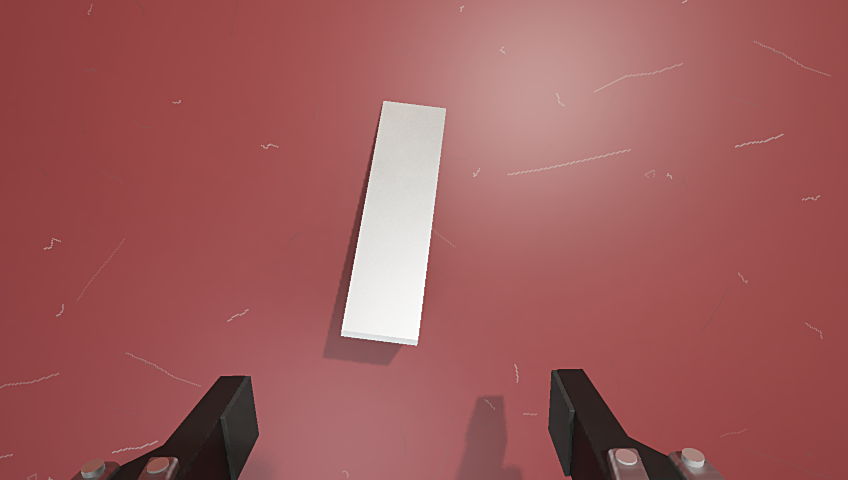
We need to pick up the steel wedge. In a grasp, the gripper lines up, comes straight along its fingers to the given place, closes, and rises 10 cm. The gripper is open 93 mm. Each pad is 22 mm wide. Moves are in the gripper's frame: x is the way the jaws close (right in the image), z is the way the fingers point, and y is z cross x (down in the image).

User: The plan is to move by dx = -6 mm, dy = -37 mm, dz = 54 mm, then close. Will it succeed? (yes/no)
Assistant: yes

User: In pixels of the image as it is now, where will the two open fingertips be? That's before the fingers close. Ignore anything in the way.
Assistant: (273, 244) and (506, 238)
